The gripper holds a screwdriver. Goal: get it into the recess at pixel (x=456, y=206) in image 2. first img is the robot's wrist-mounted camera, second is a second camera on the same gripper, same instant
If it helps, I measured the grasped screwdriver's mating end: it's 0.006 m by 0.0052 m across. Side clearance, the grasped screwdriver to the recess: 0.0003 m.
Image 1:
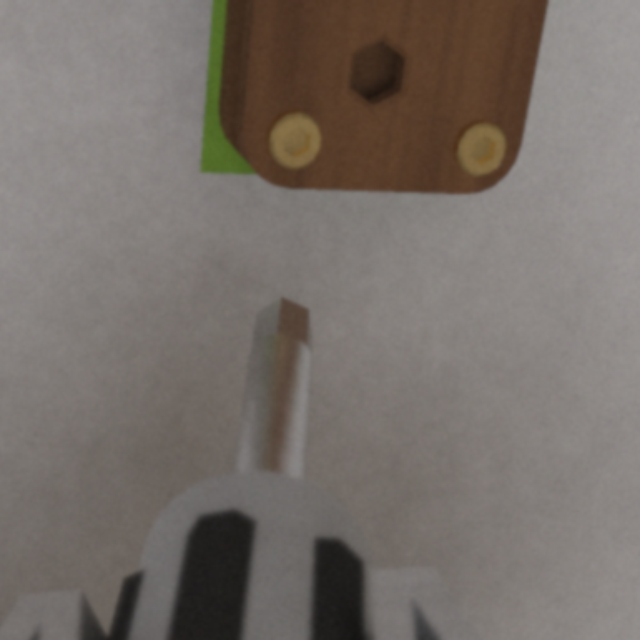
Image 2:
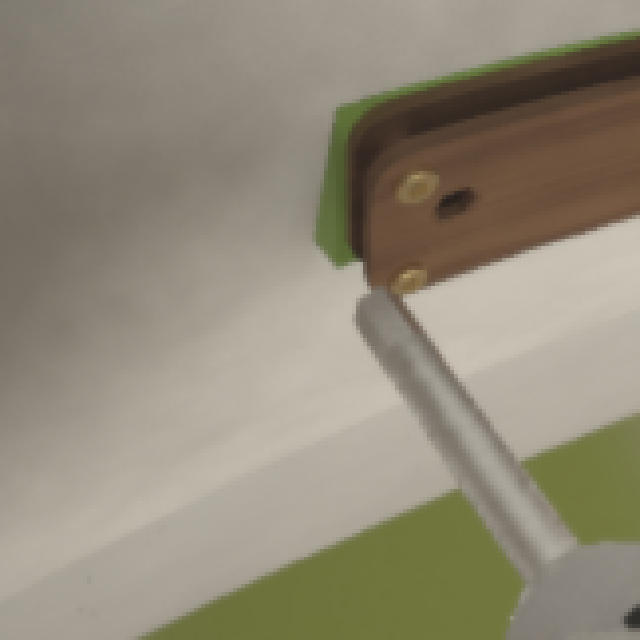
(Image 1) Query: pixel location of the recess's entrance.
[379, 75]
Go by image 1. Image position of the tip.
[284, 324]
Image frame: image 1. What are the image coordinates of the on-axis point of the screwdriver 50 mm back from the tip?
[256, 588]
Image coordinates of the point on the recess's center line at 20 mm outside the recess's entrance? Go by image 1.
[452, 128]
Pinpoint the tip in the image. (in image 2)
[374, 306]
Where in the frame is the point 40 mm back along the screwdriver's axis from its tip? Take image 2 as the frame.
[541, 548]
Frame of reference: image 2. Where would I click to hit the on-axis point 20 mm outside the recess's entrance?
[519, 318]
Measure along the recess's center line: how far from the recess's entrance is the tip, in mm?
19 mm
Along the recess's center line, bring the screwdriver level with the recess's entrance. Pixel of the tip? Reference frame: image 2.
[315, 186]
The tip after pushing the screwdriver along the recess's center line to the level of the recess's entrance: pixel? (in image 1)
[233, 256]
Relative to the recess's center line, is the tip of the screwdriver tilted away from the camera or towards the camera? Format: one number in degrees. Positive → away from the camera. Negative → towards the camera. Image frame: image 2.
+19
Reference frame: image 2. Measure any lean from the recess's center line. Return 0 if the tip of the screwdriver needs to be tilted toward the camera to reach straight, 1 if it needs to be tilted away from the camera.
0
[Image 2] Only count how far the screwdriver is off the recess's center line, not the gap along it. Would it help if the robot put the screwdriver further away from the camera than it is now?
Yes
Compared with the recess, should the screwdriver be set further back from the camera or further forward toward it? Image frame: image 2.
Further back
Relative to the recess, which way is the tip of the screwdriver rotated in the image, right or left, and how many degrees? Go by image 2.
Left, 6 degrees
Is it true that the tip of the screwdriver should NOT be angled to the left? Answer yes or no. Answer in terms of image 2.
yes
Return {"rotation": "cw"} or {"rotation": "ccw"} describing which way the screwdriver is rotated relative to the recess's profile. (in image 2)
{"rotation": "ccw"}
